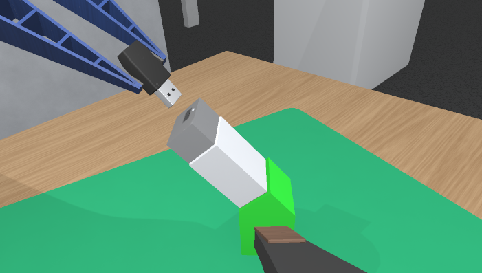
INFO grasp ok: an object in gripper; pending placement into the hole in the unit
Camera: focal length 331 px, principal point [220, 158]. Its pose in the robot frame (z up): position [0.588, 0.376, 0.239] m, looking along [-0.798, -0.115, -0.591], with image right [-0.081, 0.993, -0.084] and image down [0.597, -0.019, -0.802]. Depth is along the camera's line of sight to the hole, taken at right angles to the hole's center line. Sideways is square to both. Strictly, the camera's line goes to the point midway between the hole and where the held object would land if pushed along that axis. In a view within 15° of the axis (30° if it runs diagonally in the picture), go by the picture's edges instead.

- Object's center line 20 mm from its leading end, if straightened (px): [148, 76]

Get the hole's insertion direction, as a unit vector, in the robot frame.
[0.00, 0.62, -0.78]

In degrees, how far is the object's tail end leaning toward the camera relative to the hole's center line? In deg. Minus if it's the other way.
-3
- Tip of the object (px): [175, 101]

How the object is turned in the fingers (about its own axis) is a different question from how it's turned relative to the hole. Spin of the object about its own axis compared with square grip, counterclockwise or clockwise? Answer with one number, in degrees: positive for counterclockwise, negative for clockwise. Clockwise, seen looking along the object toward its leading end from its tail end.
+17

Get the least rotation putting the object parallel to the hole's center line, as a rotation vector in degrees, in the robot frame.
[3, 4, 3]
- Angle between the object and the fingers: 21°
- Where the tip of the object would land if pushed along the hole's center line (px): [188, 113]

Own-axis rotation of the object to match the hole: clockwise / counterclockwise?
Counterclockwise

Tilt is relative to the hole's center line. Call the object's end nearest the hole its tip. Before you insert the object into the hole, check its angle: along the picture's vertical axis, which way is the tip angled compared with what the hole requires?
Down

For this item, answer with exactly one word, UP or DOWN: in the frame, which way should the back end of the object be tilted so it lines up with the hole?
DOWN
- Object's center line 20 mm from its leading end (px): [150, 74]
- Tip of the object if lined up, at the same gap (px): [173, 102]
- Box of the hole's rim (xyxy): [182, 107, 191, 122]
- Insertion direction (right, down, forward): [0.69, 0.61, 0.39]
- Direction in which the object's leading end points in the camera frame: [0.64, 0.69, 0.34]

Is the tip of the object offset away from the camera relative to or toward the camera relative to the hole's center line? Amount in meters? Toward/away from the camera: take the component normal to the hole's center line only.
Hard to tell from this view: probably between 0.0050 m toward and 0.0060 m away. A closer look or another angle would help.
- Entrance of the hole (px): [187, 115]
